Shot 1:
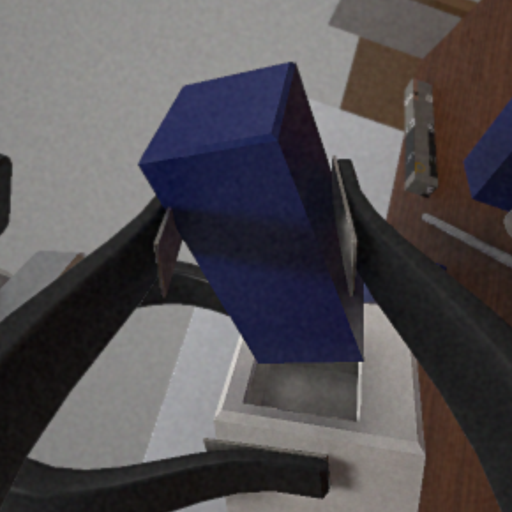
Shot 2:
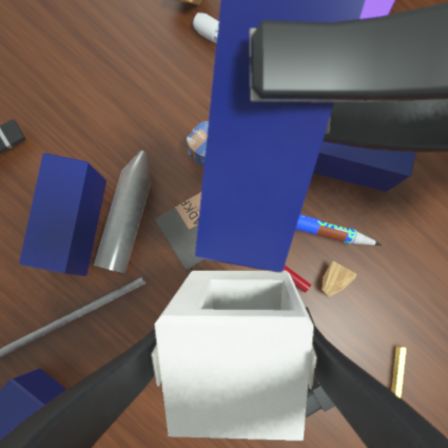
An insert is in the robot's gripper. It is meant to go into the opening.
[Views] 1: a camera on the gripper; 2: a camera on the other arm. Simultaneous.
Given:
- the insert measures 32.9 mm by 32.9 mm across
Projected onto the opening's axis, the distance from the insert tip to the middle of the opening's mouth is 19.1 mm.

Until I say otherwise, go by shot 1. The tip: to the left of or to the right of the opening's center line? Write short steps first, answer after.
Tip at (314, 315), opening at (307, 362)
Gap along the axis ≈ 19.1 mm
Pushed straight in, it lands at (315, 357)
Its miss has a component of 8.2 px to the right
Scale that way ≈ 2.93 px/mm
Offset = 8.2 / 2.93 = 2.8 mm
Answer: right
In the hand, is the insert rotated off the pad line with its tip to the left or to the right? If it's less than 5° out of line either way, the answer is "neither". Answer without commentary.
right
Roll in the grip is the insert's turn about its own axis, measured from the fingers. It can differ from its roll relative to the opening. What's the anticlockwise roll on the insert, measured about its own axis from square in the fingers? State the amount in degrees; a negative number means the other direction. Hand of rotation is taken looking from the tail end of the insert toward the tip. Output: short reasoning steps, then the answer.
Across its tip, its midline runs from (271, 318) to (361, 313)
Square in the fingers, that would run from (270, 324) to (360, 307)
So it's rolled about 9° clockwise
Answer: -9
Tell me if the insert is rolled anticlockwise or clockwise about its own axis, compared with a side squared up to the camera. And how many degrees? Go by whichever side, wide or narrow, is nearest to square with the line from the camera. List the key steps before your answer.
Across its tip, its midline runs from (271, 318) to (361, 313)
Square to the camera, that would run from (272, 336) to (356, 295)
So it's rolled about 26° clockwise
Answer: 26° clockwise
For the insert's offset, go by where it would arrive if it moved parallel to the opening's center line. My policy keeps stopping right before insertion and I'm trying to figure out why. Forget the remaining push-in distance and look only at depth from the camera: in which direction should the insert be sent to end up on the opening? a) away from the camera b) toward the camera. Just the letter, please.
b
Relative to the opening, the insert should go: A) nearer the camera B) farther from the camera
A
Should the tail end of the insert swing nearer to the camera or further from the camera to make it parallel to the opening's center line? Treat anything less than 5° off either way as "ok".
further
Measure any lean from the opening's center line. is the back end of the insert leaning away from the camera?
no
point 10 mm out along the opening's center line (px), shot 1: (306, 341)
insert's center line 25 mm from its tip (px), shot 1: (292, 266)
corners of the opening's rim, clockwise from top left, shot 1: (267, 317), (360, 328), (356, 418), (246, 401)
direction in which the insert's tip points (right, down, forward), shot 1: [0.32, 0.79, 0.52]
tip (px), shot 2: (240, 248)
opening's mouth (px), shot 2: (246, 292)
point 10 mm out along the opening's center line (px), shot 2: (246, 270)
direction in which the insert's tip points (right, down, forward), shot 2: [-0.17, 0.82, 0.55]
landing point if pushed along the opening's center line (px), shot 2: (240, 290)
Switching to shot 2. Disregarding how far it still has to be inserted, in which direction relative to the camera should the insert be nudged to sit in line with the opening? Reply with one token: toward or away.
toward
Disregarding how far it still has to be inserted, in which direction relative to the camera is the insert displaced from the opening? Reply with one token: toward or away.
away
